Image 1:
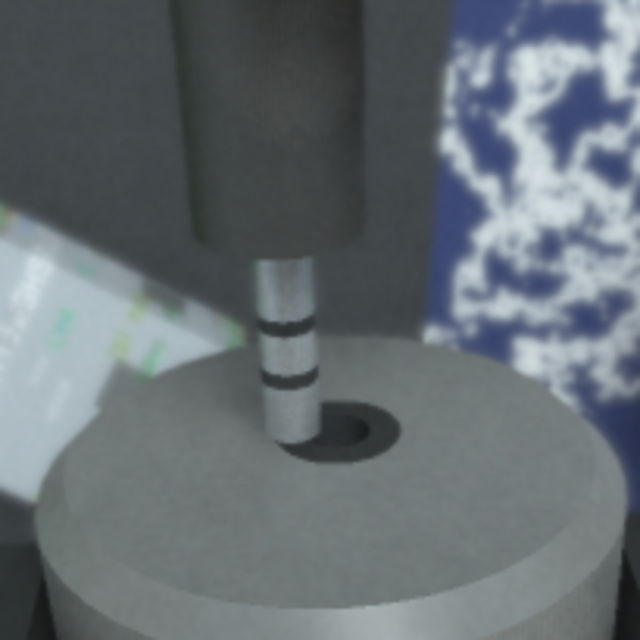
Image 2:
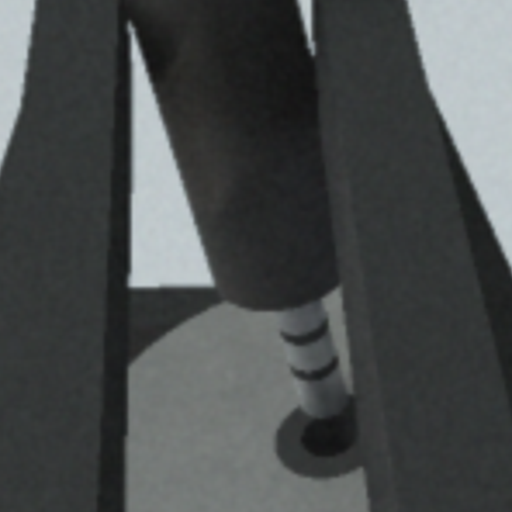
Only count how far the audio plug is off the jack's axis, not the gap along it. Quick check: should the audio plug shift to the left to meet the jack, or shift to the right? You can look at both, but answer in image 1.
It should shift to the right.
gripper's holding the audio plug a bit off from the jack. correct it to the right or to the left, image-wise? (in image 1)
to the right
